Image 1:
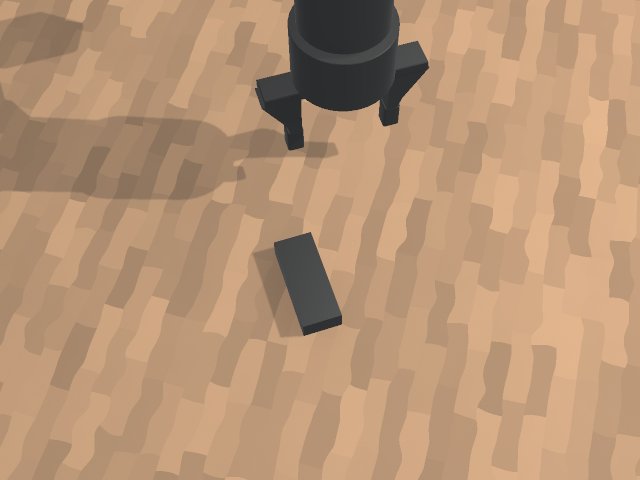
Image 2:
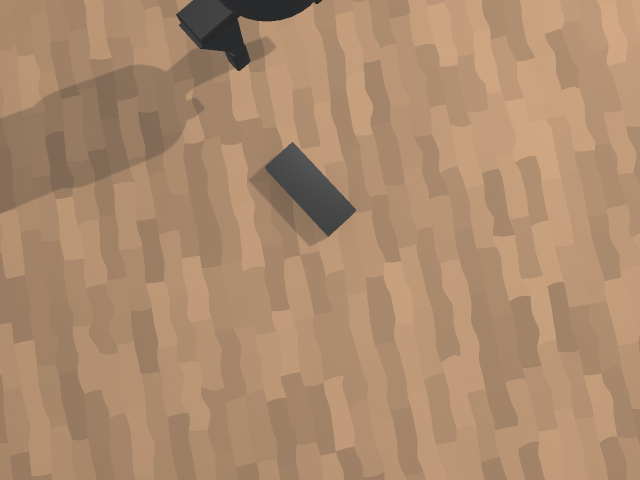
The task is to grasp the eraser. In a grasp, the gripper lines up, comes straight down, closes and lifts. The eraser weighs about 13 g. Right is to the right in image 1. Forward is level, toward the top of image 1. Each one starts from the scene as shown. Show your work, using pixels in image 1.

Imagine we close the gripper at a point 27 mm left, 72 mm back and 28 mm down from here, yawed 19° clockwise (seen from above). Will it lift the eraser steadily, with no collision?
Open fingertips: (253, 258) and (337, 260)
Their height above the table: 6 mm
Way in: clear.
The fingers overlap it by 7 mm from their tips.
Width at the pads: 26 mm
Once gripped, the pads press on it about 15° from head-on.
Weight: about 13 g
Center of mass: (307, 283), 17 mm horizontally from the middle of where it's gripped
The pads can hold that.
Answer: Yes

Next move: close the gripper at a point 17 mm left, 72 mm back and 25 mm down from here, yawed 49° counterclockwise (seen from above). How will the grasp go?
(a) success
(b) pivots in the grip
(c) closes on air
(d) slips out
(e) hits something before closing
Open fingertips: (296, 291) and (330, 223)
Their height above the table: 9 mm
Way in: a finger hits the eraser at (295, 304).
Answer: e

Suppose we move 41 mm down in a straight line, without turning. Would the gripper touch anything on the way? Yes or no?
Path of the gripper's tip: (341, 131) to (341, 170)
Height above the table: 34 mm to -7 mm
After 35 mm, a finger hits the table at (393, 156).
Answer: Yes

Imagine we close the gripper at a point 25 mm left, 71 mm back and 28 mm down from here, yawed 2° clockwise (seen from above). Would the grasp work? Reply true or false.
Open fingertips: (259, 267) and (341, 247)
Their height above the table: 6 mm
Way in: clear.
The fingers overlap it by 6 mm from their tips.
Width at the pads: 22 mm
Once gripped, the pads press on it head-on.
Weight: about 13 g
Center of mass: (307, 283), 17 mm horizontally from the middle of where it's gripped
The pads can hold that.
Answer: true

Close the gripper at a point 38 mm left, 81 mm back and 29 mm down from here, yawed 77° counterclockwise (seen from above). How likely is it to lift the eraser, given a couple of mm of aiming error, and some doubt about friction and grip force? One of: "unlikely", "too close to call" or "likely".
Open fingertips: (274, 237) and (278, 312)
Their height above the table: 5 mm
Way in: clear.
The fingers overlap it by 8 mm from their tips.
They meet a corner or a slope.
That's too steep for friction to hold.
Answer: unlikely

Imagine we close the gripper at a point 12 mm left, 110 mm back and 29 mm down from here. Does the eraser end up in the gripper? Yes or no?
Open fingertips: (280, 330) and (363, 306)
Their height above the table: 5 mm
Way in: clear.
The fingers overlap it by 7 mm from their tips.
Width at the pads: 22 mm
Once gripped, the pads press on it head-on.
Weight: about 13 g
Center of mass: (307, 283), 24 mm horizontally from the middle of where it's gripped
The pads can hold that.
Answer: Yes

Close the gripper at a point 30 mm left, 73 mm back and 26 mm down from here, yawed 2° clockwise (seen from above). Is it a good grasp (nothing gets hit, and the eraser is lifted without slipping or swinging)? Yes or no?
Open fingertips: (249, 269) and (331, 250)
Their height above the table: 8 mm
Way in: clear.
The fingers overlap it by 5 mm from their tips.
Width at the pads: 23 mm
Once gripped, the pads press on it about 5° from head-on.
Weight: about 13 g
Center of mass: (307, 283), 17 mm horizontally from the middle of where it's gripped
The pads can hold that.
Answer: Yes

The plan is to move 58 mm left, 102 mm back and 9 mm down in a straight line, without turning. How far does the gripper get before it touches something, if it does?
Path of the gripper's tip: (341, 131) to (237, 291)
Height above the table: 34 mm to 25 mm
Nothing is in the way.
Answer: All the way
